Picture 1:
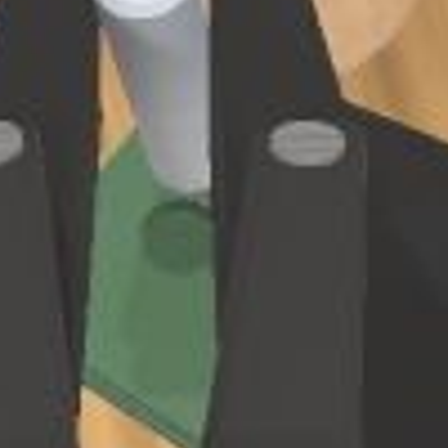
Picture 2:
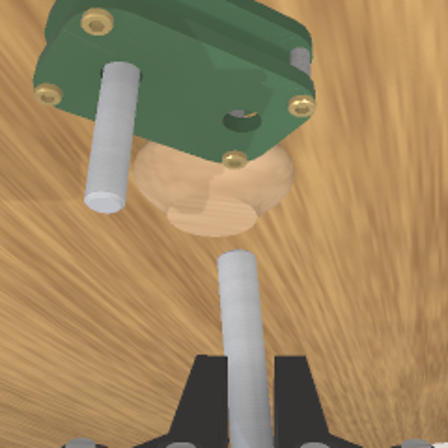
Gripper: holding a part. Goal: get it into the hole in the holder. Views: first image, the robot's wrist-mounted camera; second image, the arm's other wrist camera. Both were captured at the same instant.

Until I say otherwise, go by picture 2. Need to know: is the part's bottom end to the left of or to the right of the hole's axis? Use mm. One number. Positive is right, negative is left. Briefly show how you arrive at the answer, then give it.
Leading end at (236, 255), hole at (242, 121)
Gap along the axis ≈ 36.8 mm
Pushed straight in, it lands at (238, 119)
Its miss has a component of 3.6 px left
Scale that way ≈ 4.03 px/mm
Offset = 3.6 / 4.03 = 0.9 mm
Answer: -0.9
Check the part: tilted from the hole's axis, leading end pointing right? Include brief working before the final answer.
Leading end at (236, 255)
30 mm back along its center line: (247, 387)
If it were straight, that would be at (234, 388)
The difference has a component of 12.9 px right
At about 4.87 px/mm, that's 12.9 / 4.87 = 2.6 mm
Its rear end leans asin(2.6 / 30) = 5° that way, so its leading end points left
Answer: no
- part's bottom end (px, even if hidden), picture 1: (190, 155)
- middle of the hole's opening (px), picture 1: (180, 237)
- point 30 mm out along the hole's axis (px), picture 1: (181, 166)
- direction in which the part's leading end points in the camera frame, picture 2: [-0.09, -0.87, 0.48]
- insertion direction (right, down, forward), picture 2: [0.00, -0.88, 0.48]
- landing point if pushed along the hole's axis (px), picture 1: (187, 243)
